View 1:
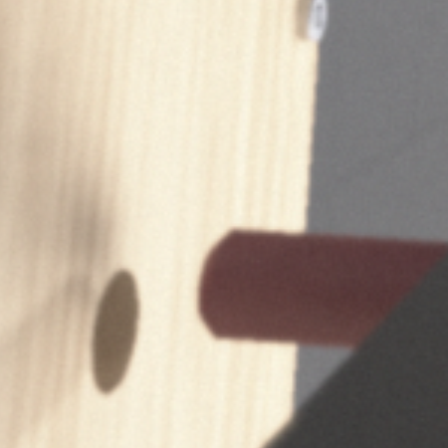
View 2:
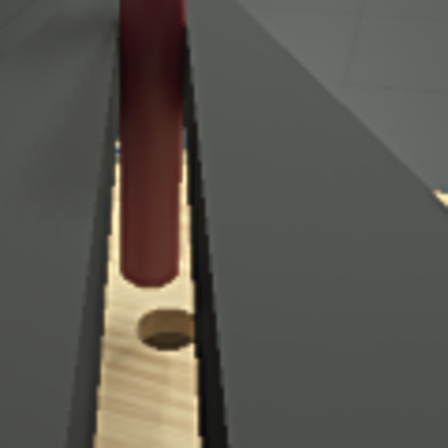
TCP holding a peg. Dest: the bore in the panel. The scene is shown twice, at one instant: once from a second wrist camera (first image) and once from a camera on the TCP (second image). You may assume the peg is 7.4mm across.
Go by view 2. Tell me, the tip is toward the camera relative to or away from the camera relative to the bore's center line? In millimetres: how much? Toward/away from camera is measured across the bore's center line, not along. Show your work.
View 2: tip at (149,276), bore at (168,328)
View 1: tip at (210,282), bore at (116,331)
Let g be the gap along the axis, d the offset away from view 2's camera, and s the offset to the right in view 2
s ≈ -2.1 mm
In view 2 it looks 6.0 mm out along the axis: 0.79 g + 0.62 d + 0.01 s = 6.0
In view 1 it looks -3.3 mm across the axis (down is positive): -0.53 d + 0.85 s = -3.3
Solving: g = 5.4 mm, d = 2.9 mm
So: Away, 2.9 mm
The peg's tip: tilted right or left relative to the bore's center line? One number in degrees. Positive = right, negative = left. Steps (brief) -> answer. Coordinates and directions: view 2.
Tip at (149,276)
30 mm back along its center line: (152,51)
If it were straight, that would be at (141,51)
The difference has a component of 11.0 px right
At about 8.81 px/mm, that's 11.0 / 8.81 = 1.2 mm
Its rear end leans asin(1.2 / 30) = 2° that way, so its tip points left
So: -2
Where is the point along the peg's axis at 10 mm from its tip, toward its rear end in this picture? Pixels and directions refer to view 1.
(357,291)
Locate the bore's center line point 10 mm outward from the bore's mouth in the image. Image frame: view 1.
(265,335)
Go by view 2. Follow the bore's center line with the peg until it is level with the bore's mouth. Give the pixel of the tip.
(150,313)
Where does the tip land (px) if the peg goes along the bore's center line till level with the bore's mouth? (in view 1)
(131,280)
